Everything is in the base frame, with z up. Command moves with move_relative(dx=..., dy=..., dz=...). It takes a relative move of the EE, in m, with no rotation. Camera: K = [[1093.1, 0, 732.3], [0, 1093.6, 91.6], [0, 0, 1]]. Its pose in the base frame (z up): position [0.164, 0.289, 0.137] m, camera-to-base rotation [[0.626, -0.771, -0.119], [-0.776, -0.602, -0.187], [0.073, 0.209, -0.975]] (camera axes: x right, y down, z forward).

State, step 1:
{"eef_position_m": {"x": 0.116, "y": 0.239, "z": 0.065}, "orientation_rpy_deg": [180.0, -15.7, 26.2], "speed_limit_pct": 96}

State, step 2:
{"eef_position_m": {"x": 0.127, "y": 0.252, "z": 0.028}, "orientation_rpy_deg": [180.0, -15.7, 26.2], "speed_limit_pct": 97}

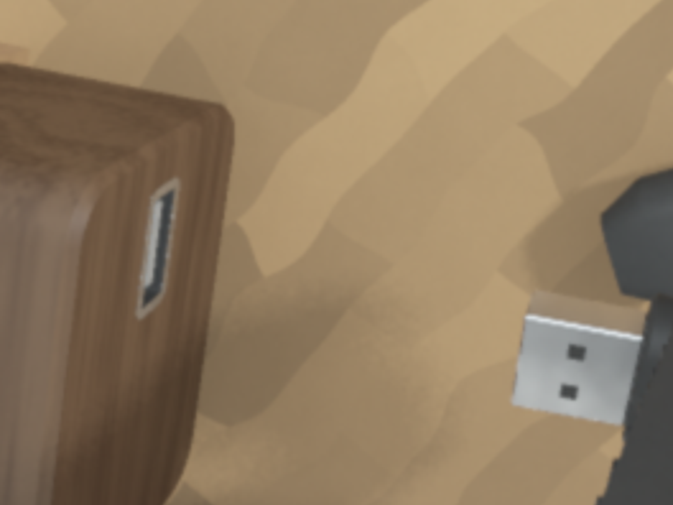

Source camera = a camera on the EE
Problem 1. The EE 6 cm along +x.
move_relative(dx=0.060, dy=0.000, dz=0.000)

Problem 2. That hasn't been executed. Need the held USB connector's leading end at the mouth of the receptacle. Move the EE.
move_relative(dx=-0.019, dy=0.036, dz=-0.010)

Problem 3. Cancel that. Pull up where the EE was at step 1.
{"x": 0.116, "y": 0.239, "z": 0.065}

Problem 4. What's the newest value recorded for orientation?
[180.0, -15.7, 26.2]
